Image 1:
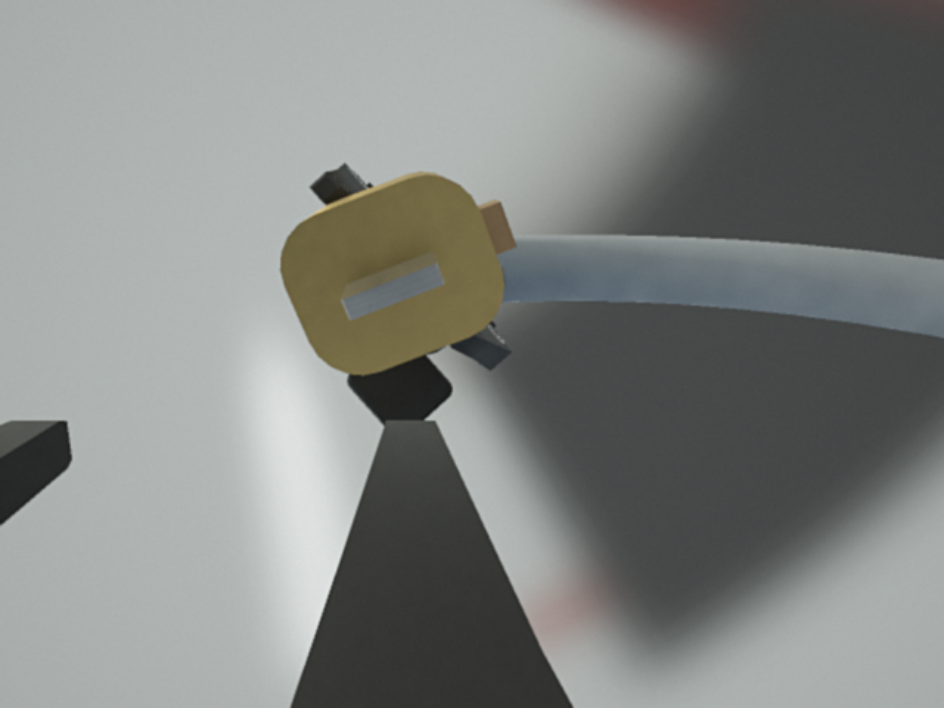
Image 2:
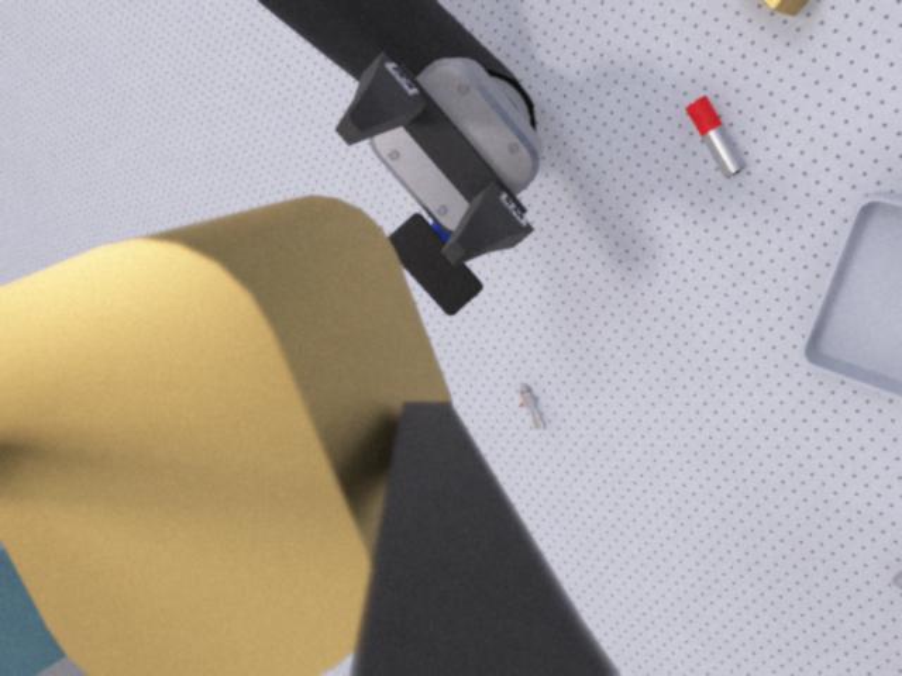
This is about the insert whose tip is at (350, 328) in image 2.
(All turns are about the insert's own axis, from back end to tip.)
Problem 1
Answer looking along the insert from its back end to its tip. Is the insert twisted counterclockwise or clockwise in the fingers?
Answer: Counterclockwise
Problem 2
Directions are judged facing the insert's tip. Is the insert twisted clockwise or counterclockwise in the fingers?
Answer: Clockwise
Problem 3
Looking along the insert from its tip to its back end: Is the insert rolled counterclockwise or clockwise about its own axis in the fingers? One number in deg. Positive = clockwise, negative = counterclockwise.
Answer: 21
